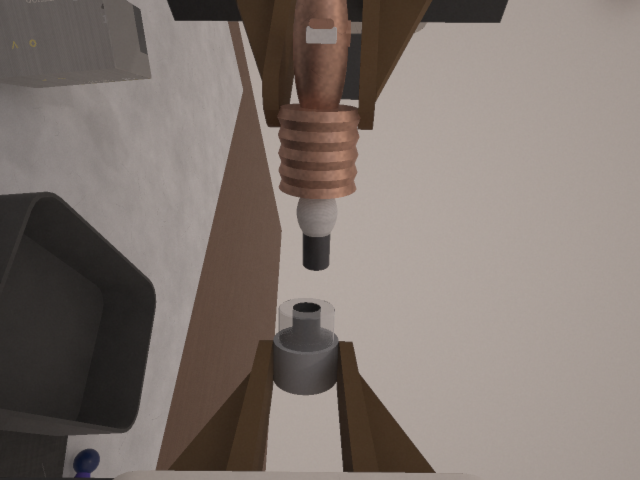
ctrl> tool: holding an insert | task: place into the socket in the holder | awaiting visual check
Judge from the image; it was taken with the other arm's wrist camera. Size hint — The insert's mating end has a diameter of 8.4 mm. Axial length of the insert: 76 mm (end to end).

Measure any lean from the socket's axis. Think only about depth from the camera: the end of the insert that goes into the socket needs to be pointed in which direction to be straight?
Toward the camera
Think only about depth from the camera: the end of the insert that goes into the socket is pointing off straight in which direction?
Away from the camera
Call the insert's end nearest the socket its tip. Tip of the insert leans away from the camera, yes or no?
Yes
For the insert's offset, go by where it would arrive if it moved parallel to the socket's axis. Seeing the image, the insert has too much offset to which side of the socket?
The right
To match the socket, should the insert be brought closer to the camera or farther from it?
Closer
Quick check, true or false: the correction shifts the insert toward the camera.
True
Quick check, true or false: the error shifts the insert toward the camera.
False
